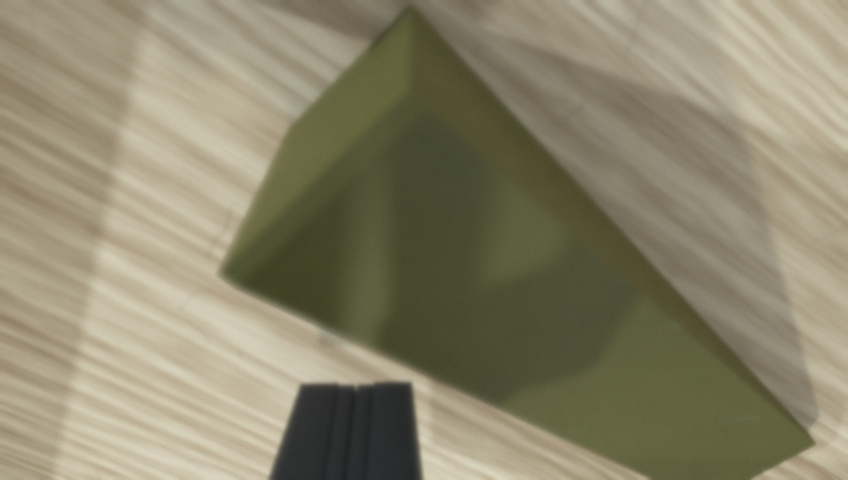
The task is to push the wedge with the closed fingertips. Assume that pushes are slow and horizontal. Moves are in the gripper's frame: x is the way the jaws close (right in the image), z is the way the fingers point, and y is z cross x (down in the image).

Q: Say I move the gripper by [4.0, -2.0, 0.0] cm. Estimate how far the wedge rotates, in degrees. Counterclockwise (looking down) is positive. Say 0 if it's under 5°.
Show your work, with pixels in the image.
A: The push goes from [359, 423] to [638, 317].
In the image, it goes mostly right.
The center of mass is at [544, 293]. Projected to the push's height, it's at [542, 288].
The push's line passes below the center of mass.
Pushing right, below the center of mass, turns it counterclockwise.
Answer: 37
